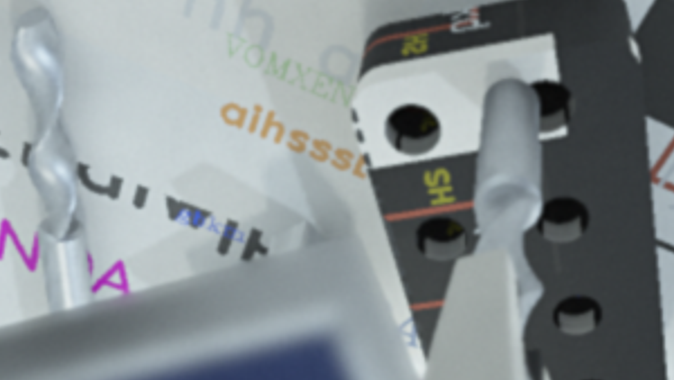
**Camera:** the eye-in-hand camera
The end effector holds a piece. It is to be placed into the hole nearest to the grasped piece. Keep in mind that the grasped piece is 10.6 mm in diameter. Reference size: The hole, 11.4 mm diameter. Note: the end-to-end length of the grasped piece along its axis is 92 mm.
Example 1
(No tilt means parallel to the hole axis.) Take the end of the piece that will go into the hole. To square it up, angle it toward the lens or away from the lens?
Toward the lens
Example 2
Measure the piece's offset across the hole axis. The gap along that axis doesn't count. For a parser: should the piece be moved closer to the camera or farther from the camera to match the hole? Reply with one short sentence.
It should be moved farther from the camera.
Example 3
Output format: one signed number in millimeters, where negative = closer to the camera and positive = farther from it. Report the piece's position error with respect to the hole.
-2.2
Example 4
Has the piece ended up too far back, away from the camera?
No
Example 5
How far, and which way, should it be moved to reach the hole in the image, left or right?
6.4 mm right
